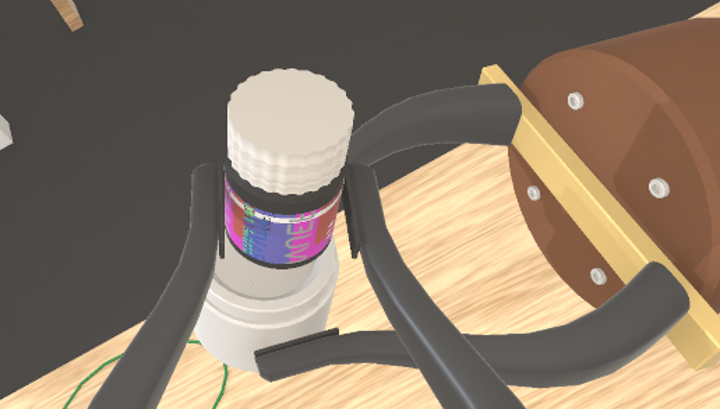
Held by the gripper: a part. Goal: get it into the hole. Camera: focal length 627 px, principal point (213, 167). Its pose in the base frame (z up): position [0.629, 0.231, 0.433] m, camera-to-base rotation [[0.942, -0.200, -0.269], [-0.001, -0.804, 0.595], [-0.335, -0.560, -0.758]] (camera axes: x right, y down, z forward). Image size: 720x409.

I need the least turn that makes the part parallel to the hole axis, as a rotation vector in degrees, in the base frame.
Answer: [0, 0, 0]
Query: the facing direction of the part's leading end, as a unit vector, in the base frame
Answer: [-0.32, -0.09, -0.94]
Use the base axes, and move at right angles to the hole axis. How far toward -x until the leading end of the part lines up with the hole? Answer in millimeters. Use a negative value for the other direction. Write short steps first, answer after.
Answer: Move to the right ≈ -3.6 mm, along [0.94, -0.13, -0.31]
Move away from the viewer ≈ -0.7 mm, along [0.10, 0.99, -0.12]
x: -3.6 × 0.94 + -0.7 × 0.1 = -3.5 mm
=> 3.5
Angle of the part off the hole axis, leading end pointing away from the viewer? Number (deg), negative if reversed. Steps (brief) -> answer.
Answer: If it were straight, the part would be seen about 36° from end-on
It's seen about 36° from end-on
Its tail end leans 36 - 36 = 0°
=> 0
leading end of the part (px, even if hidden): (278, 227)
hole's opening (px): (262, 245)
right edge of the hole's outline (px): (317, 250)
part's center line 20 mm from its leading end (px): (283, 176)
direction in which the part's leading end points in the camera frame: [0.02, 0.66, 0.75]
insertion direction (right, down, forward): [0.02, 0.66, 0.75]
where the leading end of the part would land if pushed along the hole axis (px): (276, 244)
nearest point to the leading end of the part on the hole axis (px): (263, 228)
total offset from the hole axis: 3.6 mm
